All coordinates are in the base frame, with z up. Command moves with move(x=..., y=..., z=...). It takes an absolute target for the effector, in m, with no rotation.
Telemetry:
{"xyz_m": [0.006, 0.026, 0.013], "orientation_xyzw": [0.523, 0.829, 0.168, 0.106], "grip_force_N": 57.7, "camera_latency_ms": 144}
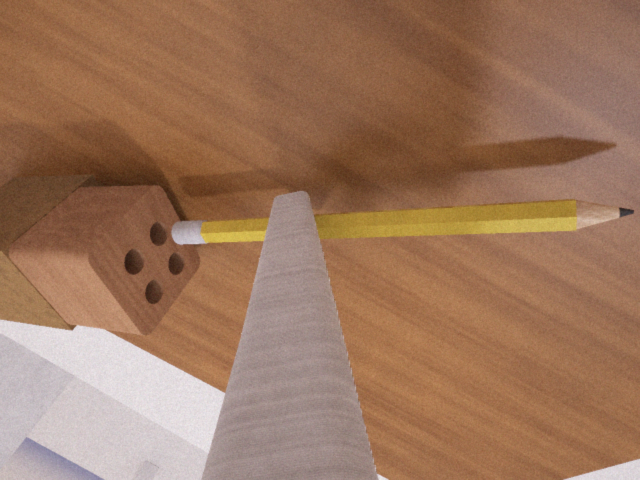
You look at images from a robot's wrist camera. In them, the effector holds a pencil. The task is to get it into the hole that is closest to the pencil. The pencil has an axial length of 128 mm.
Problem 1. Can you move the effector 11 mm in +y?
move(x=0.006, y=0.037, z=0.013)
